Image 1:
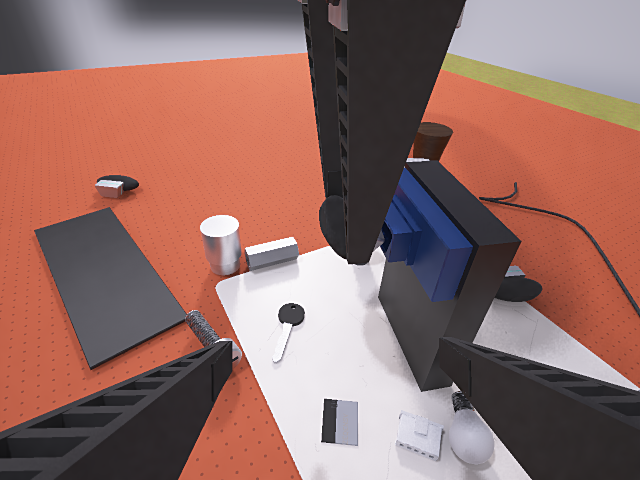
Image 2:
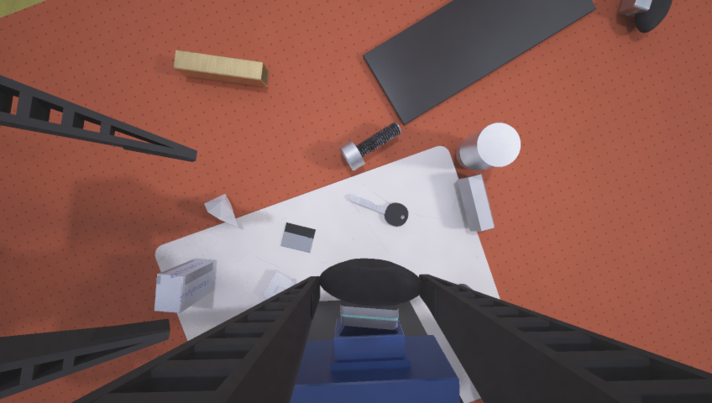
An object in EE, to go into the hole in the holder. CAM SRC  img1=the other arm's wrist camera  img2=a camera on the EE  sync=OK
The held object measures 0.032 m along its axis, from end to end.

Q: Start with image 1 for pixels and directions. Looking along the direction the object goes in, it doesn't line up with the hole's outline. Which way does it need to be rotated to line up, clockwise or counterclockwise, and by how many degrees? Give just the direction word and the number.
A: counterclockwise 7.4

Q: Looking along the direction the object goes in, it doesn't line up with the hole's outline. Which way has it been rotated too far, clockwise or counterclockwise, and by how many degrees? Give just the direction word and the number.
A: clockwise 7.4

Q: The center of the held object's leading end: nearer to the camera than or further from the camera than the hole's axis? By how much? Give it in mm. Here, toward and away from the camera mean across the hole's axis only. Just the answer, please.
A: Further, 2 mm

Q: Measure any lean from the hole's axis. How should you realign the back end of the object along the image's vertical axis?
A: Tilt it down

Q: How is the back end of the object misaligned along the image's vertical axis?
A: Tilted up

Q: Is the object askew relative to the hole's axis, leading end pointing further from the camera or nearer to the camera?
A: Further
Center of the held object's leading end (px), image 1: (373, 232)
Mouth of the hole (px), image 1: (380, 230)
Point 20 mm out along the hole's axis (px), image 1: (347, 234)
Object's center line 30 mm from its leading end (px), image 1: (326, 221)
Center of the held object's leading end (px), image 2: (369, 316)
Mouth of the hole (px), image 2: (368, 326)
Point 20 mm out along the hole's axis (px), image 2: (366, 286)
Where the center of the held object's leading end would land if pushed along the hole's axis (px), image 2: (369, 324)
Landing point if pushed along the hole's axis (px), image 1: (379, 232)

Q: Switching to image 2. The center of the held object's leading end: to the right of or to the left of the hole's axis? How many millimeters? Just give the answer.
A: Right, 1 mm

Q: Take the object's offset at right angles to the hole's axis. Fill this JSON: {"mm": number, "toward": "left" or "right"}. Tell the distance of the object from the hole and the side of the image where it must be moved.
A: {"mm": 1, "toward": "left"}
